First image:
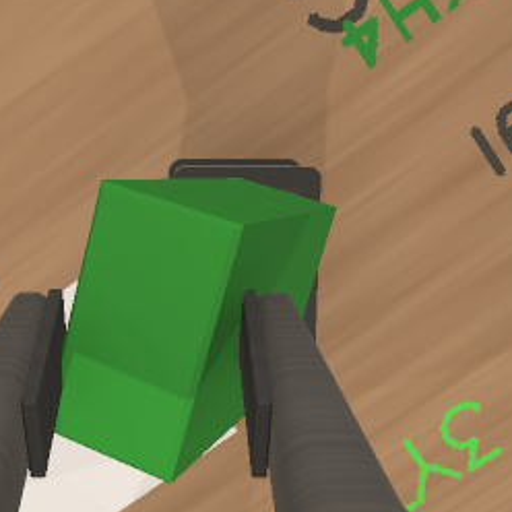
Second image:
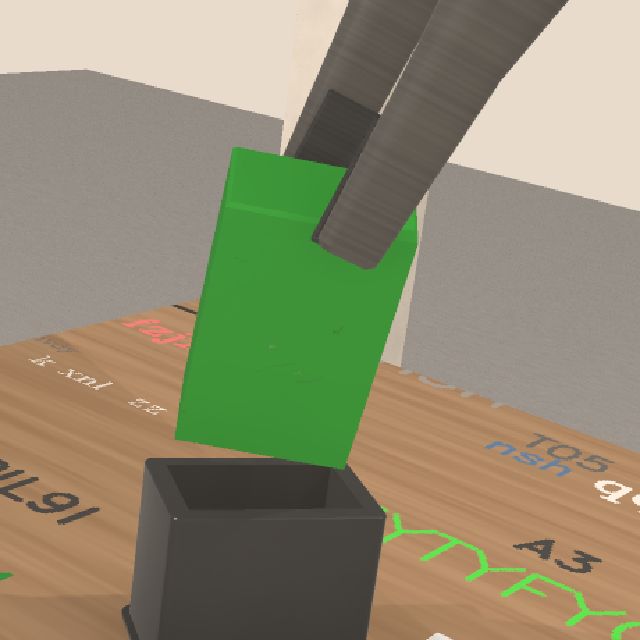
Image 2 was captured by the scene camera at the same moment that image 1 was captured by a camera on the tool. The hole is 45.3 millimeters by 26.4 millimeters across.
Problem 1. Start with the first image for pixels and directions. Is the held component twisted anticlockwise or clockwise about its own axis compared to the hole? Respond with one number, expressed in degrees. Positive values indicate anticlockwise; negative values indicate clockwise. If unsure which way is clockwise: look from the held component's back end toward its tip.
-15.4
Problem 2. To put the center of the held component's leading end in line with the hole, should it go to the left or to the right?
Left
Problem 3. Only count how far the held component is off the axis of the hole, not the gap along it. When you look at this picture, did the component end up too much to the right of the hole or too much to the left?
right
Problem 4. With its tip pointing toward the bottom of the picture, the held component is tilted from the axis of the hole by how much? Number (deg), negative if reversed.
+1.1
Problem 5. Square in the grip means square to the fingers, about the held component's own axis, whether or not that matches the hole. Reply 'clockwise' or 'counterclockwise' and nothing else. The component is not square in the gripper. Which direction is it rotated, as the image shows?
clockwise
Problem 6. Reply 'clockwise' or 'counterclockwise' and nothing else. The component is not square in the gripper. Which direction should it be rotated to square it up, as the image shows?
counterclockwise
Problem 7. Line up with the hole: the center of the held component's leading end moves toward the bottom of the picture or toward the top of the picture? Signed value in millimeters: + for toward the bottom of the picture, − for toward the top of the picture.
+2
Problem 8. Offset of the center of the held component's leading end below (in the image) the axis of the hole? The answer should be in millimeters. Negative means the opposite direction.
-2
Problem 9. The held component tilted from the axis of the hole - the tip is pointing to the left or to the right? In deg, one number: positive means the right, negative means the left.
+21.7
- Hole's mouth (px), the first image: (246, 277)
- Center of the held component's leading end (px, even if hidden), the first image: (262, 279)
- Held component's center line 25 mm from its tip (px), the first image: (229, 294)
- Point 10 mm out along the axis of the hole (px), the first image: (249, 283)
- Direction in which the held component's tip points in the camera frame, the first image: [0.37, -0.15, 0.92]
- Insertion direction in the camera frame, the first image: [0.00, -0.19, 0.98]
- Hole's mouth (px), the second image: (263, 486)
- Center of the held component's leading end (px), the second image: (261, 424)
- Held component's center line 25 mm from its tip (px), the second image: (281, 350)
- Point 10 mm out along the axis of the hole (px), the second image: (268, 450)
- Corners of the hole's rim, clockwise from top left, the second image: (166, 464), (331, 464), (363, 508), (189, 510)
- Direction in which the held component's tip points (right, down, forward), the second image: [-0.18, 0.75, 0.63]
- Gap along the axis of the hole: 16 mm
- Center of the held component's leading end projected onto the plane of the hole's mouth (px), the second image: (254, 482)
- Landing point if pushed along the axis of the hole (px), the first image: (256, 270)
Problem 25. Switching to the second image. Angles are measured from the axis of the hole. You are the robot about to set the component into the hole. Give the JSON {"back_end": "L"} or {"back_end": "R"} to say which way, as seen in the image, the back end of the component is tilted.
{"back_end": "R"}
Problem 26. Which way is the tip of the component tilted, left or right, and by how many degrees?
Left, 5.8 degrees
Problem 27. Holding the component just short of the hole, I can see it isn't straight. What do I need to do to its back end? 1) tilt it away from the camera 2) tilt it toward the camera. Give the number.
1
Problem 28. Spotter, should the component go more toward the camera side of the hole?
Yes
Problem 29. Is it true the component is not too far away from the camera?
No
